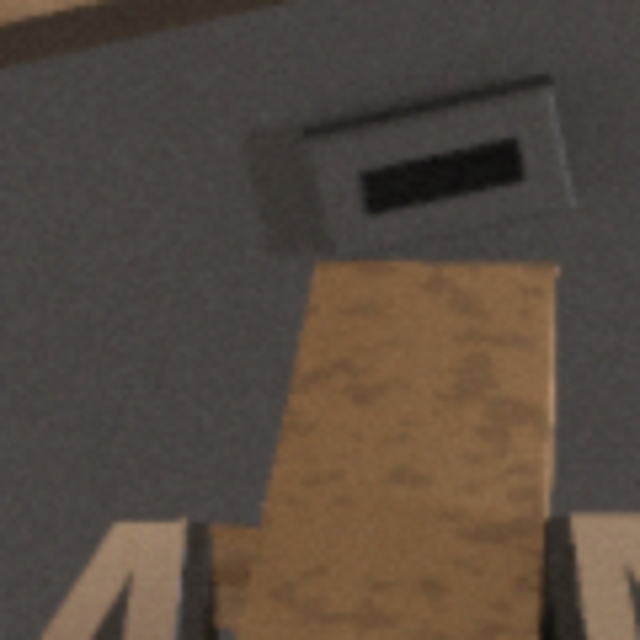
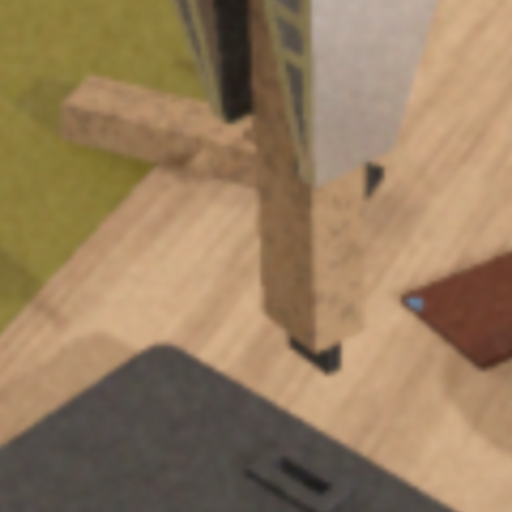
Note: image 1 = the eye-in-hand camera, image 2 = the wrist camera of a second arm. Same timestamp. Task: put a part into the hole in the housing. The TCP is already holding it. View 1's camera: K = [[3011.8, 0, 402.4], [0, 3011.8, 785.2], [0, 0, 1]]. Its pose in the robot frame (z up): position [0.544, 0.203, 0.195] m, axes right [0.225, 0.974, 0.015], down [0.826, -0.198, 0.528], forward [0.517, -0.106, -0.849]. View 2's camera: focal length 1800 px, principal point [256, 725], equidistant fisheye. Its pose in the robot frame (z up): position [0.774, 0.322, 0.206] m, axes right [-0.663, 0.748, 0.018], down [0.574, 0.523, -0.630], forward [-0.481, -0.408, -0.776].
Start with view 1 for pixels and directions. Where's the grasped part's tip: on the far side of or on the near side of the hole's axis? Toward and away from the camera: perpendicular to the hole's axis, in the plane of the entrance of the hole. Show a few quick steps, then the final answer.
View 1: tip at [442, 291], hole at [441, 177]
View 2: tip at [313, 358], hole at [301, 475]
Let g be the gap along the axis, d the offset away from view 1's camera, and s the offset to the right in view 1
s ≈ -0.4 mm
In view 1 it looks 6.4 mm out along the axis: 0.35 g + 0.94 d = 6.4
In view 2 it looks 17.7 mm out along the axis: 0.73 g - 0.46 d - 0.5 s = 17.7
Solving: g = 22.9 mm, d = -1.7 mm
=> near side
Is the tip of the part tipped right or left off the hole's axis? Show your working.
Tip at [442, 291]
30 mm back along its center line: [412, 540]
If it were straight, that would be at [458, 533]
The difference has a component of 46.9 px left
At about 20.71 px/mm, that's 46.9 / 20.71 = 2.3 mm
Its back end leans asin(2.3 / 30) = 4° that way, so its tip points right
=> right
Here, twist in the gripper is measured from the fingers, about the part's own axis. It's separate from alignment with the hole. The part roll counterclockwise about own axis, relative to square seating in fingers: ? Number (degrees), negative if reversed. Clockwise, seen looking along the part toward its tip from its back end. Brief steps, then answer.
Across its tip, its midline runs from [358, 290] to [527, 292]
Square in the fingers, that would run from [358, 290] to [527, 292]
So it's rolled about 0°
=> 0
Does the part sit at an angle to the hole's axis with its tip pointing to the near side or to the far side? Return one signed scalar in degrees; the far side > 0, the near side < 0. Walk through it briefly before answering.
If it were straight, the part would be seen about 23° from end-on
It's seen about 23° from end-on
Its back end leans 23 - 23 = 0°
=> 0
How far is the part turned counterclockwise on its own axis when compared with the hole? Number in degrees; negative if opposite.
-12
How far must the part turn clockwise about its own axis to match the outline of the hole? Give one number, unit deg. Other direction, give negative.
-12
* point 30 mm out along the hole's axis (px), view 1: [455, 371]
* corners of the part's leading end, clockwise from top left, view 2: [288, 346], [300, 341], [339, 370], [327, 376]
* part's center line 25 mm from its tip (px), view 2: [311, 216]
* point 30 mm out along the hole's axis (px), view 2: [308, 326]
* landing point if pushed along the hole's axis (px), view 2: [308, 469]
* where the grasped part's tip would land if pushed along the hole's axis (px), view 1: [433, 151]
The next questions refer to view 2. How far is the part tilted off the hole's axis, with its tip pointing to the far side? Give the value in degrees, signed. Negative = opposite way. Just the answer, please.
-3
